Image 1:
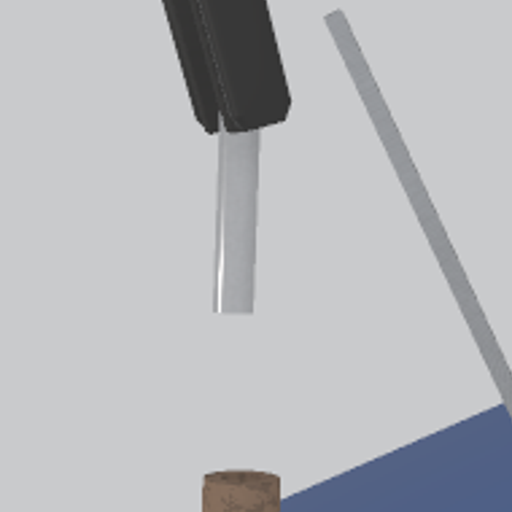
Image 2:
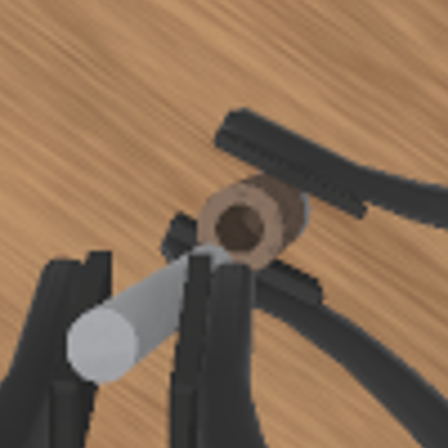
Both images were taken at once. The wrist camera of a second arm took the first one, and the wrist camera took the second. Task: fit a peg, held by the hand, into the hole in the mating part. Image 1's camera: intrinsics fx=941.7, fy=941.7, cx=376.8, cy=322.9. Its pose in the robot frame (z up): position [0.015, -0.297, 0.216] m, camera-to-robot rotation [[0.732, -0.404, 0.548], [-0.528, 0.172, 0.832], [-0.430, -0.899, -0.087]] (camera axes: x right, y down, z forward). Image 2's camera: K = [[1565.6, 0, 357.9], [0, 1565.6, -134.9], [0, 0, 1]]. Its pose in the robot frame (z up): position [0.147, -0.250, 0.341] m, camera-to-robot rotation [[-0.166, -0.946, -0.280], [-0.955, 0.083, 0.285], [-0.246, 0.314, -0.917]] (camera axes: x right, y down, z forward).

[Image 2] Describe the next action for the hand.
Move the peg 2.1 mm up in the image. Then slide it straight in.
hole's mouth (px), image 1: (242, 477)
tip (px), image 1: (233, 313)
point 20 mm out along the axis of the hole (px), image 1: (247, 322)
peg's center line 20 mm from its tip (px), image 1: (238, 154)
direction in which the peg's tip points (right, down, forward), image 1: [-0.04, 1.00, 0.03]
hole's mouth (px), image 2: (239, 229)
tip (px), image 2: (209, 270)
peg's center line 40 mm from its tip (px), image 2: (115, 336)
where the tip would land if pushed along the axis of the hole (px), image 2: (242, 248)
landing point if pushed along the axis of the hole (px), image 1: (227, 478)
